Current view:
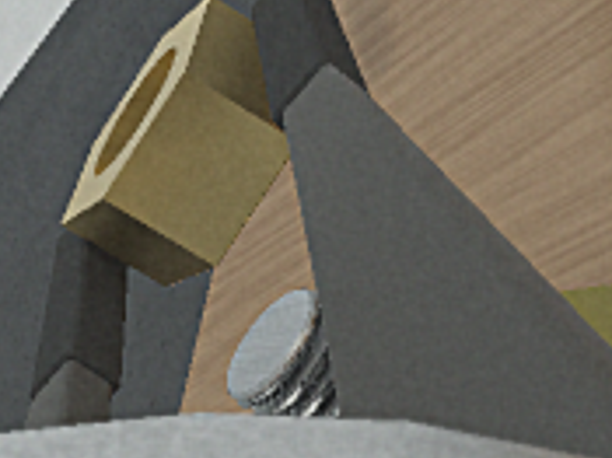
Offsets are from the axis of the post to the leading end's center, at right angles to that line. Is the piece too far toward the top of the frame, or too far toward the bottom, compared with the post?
Too far toward the top
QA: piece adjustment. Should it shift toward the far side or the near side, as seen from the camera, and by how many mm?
Far side, 9.4 mm
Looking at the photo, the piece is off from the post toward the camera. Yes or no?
Yes
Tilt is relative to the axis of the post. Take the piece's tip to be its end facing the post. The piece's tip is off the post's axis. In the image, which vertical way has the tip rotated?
Up
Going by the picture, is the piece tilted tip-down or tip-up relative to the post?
tip-up
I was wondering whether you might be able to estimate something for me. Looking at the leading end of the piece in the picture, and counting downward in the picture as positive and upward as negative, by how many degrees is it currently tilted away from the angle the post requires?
-7°
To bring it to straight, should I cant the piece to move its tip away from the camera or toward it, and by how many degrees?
Tip away from the camera, 2°
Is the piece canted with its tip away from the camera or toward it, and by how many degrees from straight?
Tip toward the camera, 2°
